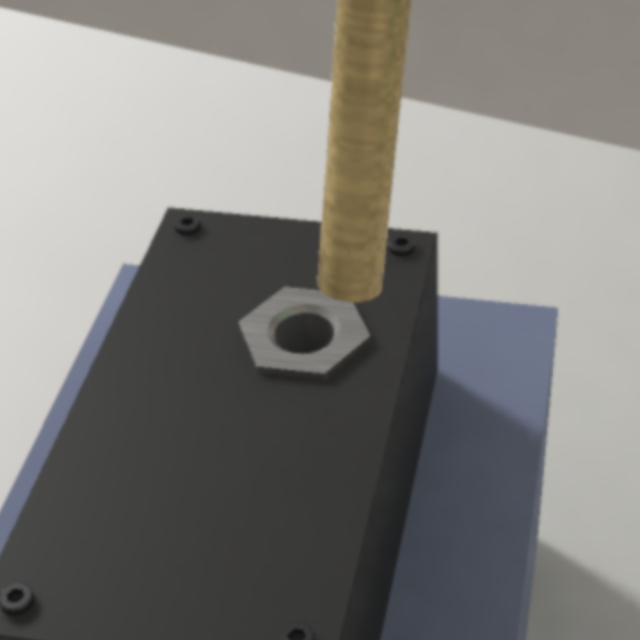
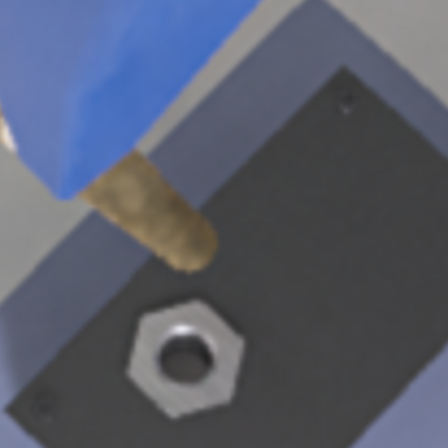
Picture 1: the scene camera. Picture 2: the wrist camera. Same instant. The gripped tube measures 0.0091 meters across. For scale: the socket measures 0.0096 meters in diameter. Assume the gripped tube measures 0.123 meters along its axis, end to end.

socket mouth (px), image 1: [303, 328]
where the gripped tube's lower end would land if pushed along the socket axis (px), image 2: [187, 270]
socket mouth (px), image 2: [186, 358]

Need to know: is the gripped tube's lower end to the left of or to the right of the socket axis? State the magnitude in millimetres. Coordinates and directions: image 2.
0 mm
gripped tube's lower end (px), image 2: [189, 243]

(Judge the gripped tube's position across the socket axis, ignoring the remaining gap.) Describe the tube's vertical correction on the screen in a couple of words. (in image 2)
Move it down

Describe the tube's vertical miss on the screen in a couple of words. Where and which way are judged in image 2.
Too far up
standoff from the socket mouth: 21 mm
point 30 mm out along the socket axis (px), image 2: [189, 329]

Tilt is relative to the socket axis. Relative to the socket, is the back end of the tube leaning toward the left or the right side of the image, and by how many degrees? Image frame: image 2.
Toward the left side, 11 degrees

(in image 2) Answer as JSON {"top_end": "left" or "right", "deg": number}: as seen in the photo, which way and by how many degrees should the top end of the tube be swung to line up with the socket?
{"top_end": "right", "deg": 11}
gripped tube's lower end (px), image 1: [349, 284]
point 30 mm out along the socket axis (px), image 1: [289, 176]
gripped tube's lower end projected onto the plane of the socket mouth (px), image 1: [355, 388]

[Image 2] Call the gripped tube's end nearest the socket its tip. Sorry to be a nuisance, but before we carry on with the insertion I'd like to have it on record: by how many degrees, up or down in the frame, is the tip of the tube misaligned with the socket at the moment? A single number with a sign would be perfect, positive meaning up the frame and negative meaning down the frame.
+4°

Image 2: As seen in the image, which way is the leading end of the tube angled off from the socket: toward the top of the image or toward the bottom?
top
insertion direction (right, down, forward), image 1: [0.03, 0.73, 0.69]
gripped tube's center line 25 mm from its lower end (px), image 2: [160, 217]
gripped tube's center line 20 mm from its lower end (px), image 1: [360, 156]
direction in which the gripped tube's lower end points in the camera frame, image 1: [-0.08, 0.83, 0.55]
